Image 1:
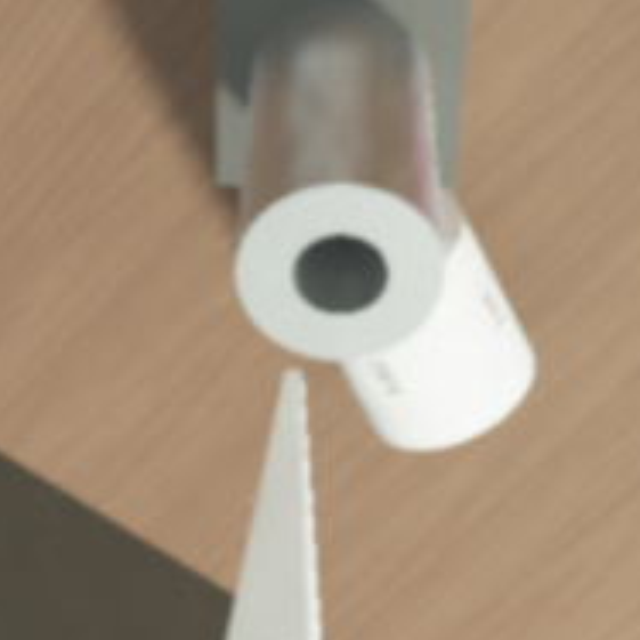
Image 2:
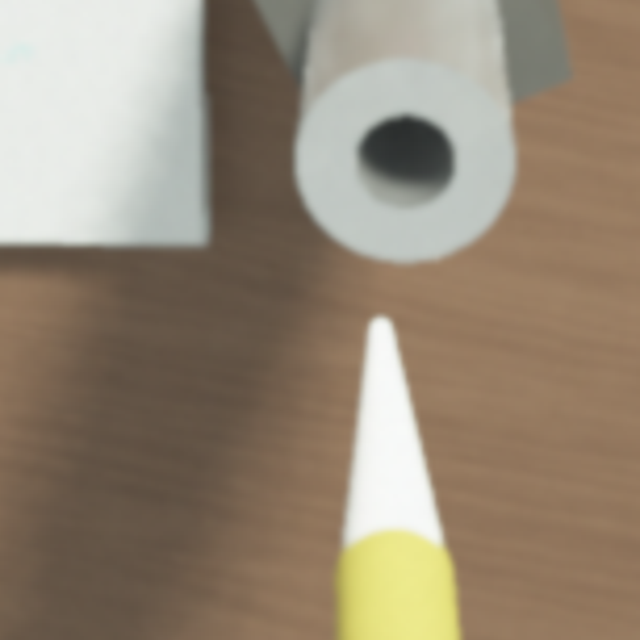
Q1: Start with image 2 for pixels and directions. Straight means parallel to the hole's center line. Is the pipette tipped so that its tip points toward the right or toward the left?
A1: Its tip points toward the left.
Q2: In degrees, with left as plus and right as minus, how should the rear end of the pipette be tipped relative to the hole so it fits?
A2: +2°
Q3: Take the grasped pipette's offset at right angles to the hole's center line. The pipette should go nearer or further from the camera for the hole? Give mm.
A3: Nearer, 5.6 mm.
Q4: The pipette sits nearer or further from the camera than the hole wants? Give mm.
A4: Further, 5.6 mm.
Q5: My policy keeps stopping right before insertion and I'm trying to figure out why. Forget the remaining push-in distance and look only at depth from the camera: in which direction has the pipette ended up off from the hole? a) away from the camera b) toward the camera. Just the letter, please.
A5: a
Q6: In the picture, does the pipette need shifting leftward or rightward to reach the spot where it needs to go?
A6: It needs shifting rightward.
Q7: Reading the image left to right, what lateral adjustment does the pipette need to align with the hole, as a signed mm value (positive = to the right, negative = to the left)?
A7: +2.1 mm
